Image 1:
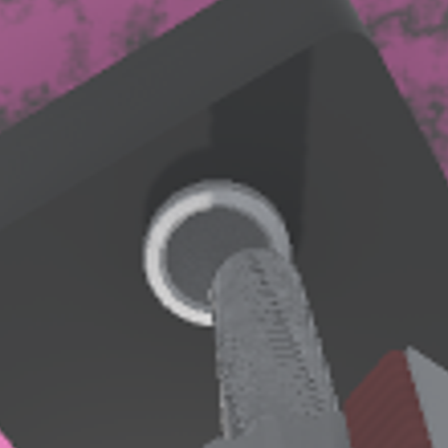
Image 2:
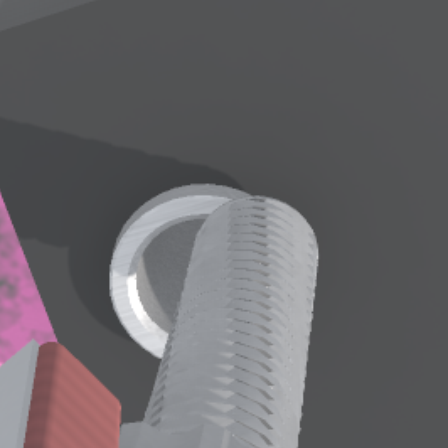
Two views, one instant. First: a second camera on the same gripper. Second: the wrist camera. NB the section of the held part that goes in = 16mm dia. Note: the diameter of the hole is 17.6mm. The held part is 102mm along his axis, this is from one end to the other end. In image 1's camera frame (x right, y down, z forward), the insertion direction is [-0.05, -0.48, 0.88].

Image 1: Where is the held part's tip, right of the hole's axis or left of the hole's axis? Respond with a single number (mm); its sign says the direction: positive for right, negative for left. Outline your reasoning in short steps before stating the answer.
Tip at (256, 291), hole at (217, 260)
Gap along the axis ≈ 0.6 mm
Pushed straight in, it lands at (256, 289)
Its miss has a component of 34.6 px right
Scale that way ≈ 5.98 px/mm
Offset = 34.6 / 5.98 = 5.8 mm
=> +5.8
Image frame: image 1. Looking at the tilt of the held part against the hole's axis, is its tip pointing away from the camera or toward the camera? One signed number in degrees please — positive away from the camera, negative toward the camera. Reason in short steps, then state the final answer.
If it were straight, the held part would be seen about 24° from end-on
It's seen about 20° from end-on
Its tail end leans 24 - 20 = 4° toward the camera, so its tip points away from the camera
=> +4
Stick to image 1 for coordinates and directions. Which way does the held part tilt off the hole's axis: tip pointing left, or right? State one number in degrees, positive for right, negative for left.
-1
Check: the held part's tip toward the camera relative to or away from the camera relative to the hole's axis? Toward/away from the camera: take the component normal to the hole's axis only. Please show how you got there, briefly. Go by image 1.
Image 1: tip at (256, 291), hole at (217, 260)
Image 2: tip at (256, 251), hole at (203, 285)
Let g be the gap along the axis, d the offset away from image 1's camera, and s the offset to the right in image 1
s ≈ 5.8 mm
In image 1 it looks 5.7 mm out along the axis: 0.38 g + 0.92 d - 0.03 s = 5.7
In image 2 it looks 6.2 mm across the axis (right is positive): 1.0 d + 0.03 s = 6.2
Solving: g = 0.9 mm, d = 6.0 mm
=> Away
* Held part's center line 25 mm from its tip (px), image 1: (267, 347)
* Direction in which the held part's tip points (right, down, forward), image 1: [-0.06, -0.42, 0.91]
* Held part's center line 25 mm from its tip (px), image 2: (241, 328)
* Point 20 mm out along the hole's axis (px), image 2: (197, 351)
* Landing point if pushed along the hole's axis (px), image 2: (256, 249)
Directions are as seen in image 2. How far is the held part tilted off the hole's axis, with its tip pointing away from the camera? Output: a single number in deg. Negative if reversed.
+1
